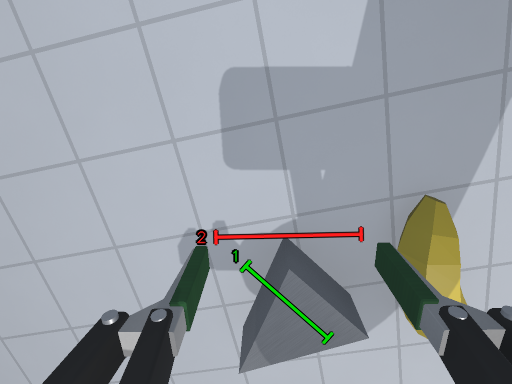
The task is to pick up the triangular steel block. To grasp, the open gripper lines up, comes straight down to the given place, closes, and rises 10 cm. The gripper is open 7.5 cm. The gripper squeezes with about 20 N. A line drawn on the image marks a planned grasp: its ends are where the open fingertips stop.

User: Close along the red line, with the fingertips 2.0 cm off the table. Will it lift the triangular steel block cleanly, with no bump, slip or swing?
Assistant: No.

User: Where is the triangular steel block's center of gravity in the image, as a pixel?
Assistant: (294, 306)
